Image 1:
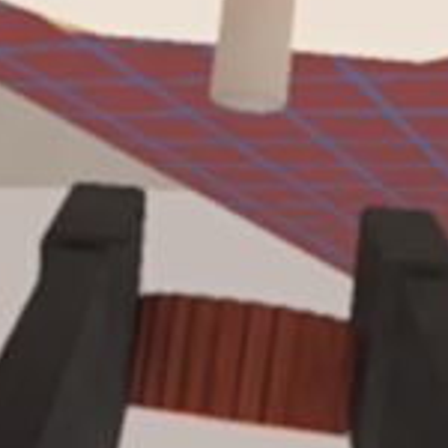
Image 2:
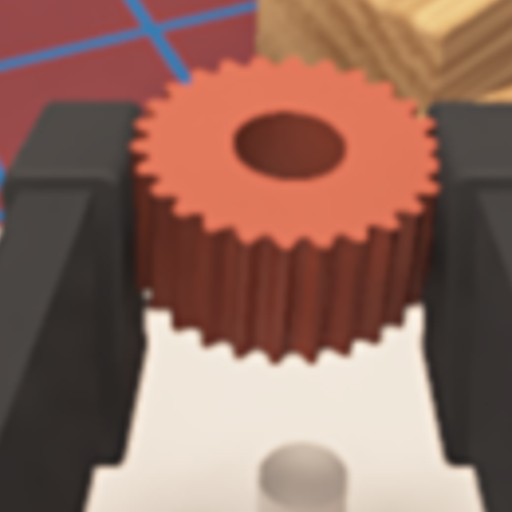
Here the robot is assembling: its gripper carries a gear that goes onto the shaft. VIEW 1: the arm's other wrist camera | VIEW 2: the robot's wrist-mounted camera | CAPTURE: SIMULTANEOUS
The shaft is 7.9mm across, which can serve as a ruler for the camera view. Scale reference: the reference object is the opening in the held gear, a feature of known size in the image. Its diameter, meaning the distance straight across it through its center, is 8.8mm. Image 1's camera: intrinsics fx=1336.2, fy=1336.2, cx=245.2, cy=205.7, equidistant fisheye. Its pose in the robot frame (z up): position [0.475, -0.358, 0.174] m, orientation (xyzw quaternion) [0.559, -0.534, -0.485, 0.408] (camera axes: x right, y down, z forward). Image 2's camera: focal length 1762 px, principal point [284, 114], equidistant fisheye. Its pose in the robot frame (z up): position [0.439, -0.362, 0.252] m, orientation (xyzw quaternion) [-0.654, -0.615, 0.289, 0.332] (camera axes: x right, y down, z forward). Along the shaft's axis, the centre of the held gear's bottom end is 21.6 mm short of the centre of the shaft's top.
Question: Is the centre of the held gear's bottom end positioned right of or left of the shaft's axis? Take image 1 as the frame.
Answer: Right

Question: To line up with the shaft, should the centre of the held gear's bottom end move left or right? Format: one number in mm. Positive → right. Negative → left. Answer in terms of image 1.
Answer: -2.5

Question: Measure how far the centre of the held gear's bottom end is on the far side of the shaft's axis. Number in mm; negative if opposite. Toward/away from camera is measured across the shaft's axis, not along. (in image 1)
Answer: 3.8

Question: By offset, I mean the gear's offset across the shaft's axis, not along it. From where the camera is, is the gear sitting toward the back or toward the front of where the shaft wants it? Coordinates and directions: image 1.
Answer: back
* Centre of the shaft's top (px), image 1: [247, 100]
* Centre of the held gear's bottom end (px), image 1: [249, 311]
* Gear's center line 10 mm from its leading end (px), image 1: [235, 406]
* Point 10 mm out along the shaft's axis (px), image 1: [237, 193]
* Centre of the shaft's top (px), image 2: [303, 475]
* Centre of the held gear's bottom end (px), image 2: [280, 262]
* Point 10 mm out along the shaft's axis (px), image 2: [307, 396]
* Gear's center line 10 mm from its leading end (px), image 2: [288, 163]
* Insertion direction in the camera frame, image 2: [-0.03, 0.79, 0.61]
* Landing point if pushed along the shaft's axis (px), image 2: [273, 442]
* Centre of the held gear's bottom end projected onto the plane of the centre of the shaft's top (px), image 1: [270, 112]

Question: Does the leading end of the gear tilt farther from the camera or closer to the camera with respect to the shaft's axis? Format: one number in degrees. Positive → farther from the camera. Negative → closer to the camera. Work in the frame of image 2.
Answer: -1

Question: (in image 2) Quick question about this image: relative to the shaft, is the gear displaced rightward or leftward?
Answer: It's displaced leftward.
